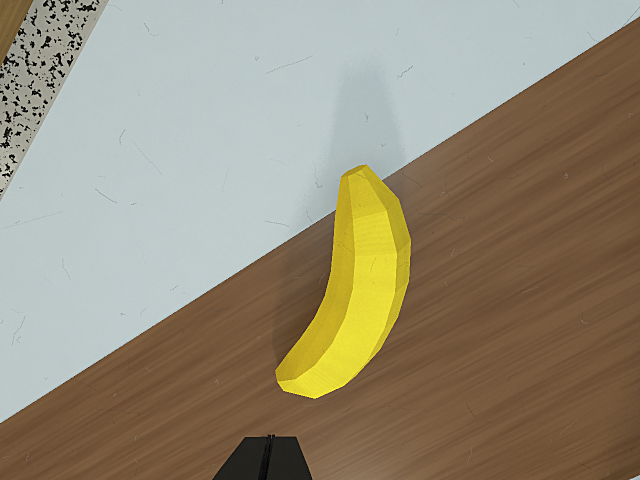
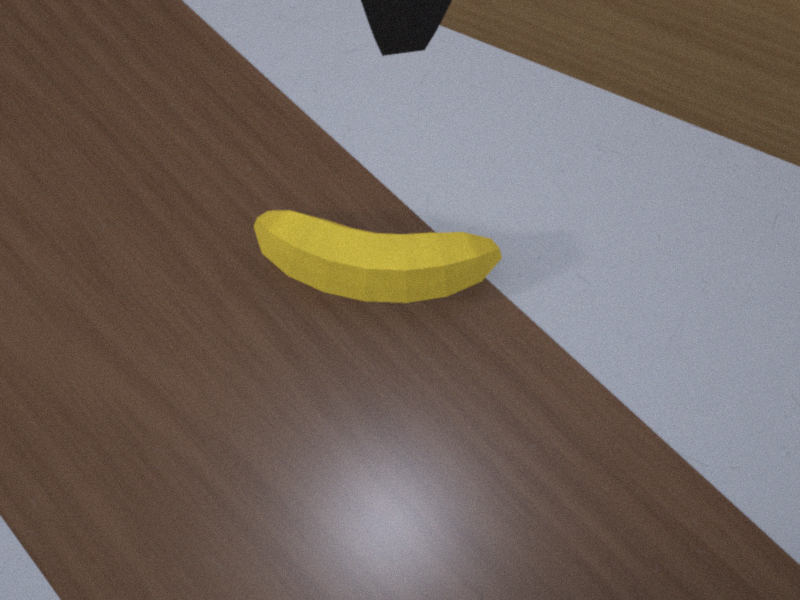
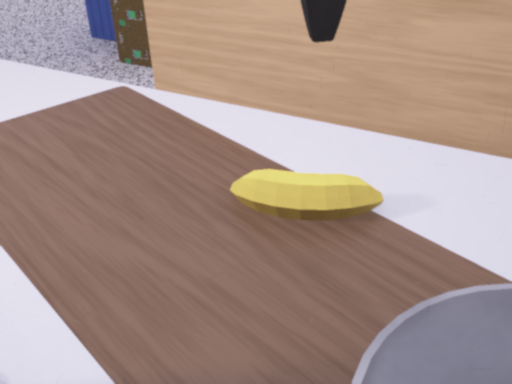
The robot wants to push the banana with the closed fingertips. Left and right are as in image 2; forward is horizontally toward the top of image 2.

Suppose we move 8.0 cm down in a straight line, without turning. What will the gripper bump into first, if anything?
Nothing
